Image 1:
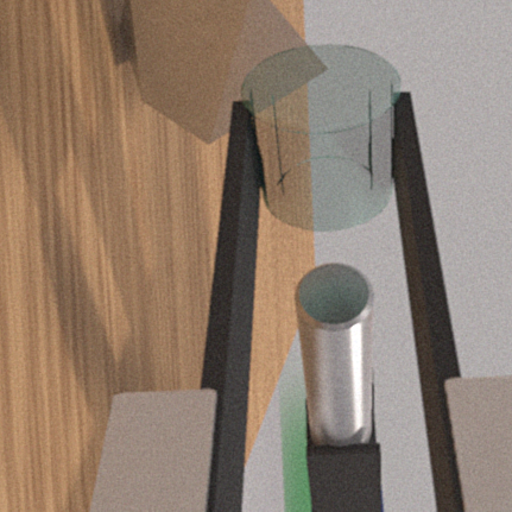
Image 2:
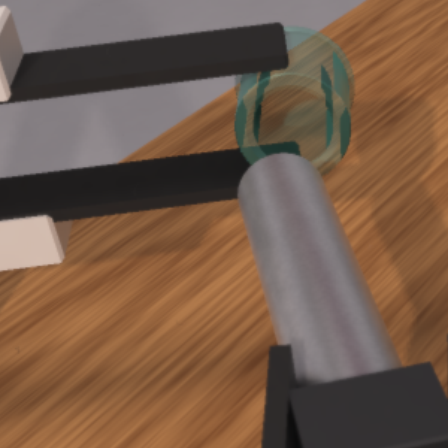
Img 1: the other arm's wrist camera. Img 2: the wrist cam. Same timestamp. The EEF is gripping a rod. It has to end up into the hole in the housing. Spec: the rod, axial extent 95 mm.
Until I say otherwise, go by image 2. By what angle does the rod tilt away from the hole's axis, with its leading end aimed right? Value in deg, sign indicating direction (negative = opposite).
-11
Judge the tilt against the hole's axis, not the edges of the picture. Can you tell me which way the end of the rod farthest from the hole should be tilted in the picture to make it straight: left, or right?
Left
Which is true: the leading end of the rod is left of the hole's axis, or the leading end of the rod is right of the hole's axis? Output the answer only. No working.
Left
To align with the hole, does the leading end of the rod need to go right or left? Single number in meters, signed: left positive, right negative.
-0.0020
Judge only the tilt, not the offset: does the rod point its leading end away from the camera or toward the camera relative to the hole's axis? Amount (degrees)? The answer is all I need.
Away, 1 deg
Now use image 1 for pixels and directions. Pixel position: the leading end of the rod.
(334, 293)
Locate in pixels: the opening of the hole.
(327, 188)
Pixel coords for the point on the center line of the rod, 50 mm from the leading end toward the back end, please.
(338, 388)
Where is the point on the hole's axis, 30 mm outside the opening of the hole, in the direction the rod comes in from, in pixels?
(333, 287)
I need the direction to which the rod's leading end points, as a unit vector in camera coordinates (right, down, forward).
[-0.04, -0.67, -0.74]
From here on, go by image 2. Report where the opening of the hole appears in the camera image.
(293, 130)
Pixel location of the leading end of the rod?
(280, 191)
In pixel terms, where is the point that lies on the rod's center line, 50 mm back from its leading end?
(327, 324)
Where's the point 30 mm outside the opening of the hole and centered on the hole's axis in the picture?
(289, 191)
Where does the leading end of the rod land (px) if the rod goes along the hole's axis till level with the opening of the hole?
(284, 131)
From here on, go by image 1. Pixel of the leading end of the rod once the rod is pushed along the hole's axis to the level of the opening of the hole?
(327, 194)
